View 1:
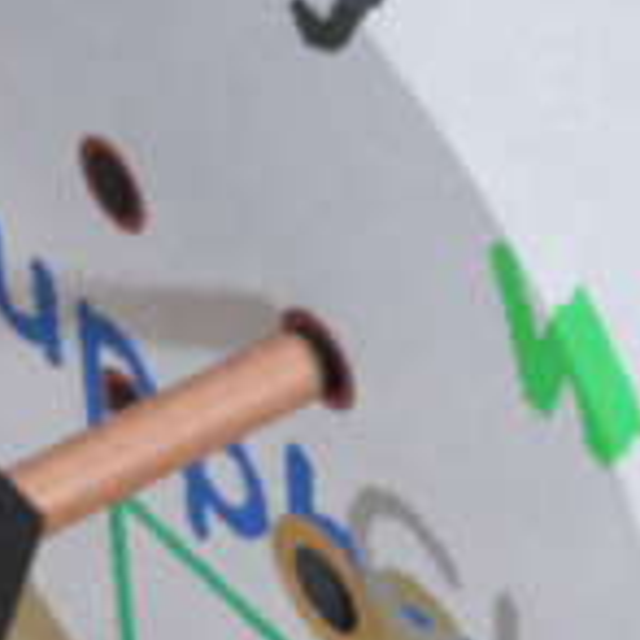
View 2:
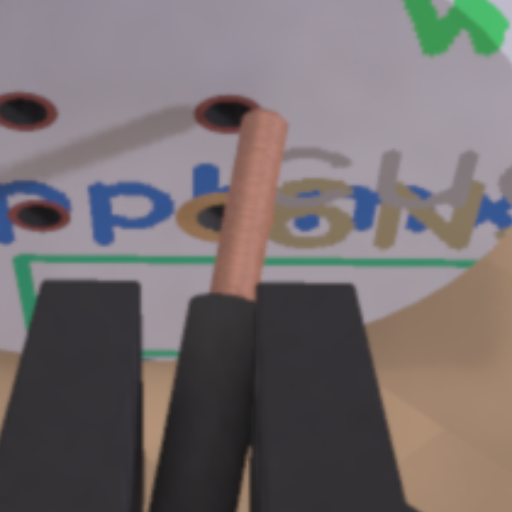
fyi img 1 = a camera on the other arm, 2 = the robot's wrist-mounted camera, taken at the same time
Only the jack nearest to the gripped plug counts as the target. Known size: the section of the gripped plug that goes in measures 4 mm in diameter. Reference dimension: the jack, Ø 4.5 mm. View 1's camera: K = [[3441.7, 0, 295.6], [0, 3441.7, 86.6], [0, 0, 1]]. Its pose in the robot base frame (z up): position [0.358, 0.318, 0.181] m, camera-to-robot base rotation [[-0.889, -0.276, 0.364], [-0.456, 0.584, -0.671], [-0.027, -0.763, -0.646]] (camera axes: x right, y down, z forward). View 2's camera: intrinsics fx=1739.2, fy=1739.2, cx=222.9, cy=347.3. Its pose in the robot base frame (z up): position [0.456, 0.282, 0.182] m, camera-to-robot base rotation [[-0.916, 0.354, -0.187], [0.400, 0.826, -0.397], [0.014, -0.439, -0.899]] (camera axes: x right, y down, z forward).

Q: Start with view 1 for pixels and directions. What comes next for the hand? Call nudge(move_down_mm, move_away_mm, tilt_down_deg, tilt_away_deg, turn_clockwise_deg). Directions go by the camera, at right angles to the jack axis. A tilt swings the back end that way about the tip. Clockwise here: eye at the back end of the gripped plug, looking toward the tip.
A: nudge(0.2, 5.3, 4, -11, 0)
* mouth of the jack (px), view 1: [317, 359]
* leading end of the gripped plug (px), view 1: [309, 360]
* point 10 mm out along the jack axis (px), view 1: [167, 448]
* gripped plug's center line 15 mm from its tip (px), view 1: [49, 492]
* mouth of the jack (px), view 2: [228, 114]
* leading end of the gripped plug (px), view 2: [266, 116]
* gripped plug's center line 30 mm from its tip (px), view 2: [204, 448]
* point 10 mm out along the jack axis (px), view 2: [228, 212]
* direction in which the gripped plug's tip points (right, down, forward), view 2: [0.17, -0.93, 0.33]
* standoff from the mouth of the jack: 3.0 mm
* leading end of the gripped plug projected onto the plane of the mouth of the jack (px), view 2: [266, 87]
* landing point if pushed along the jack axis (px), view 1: [355, 333]
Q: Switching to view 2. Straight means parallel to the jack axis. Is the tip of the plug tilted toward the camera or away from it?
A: toward
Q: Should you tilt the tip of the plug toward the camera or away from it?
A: away
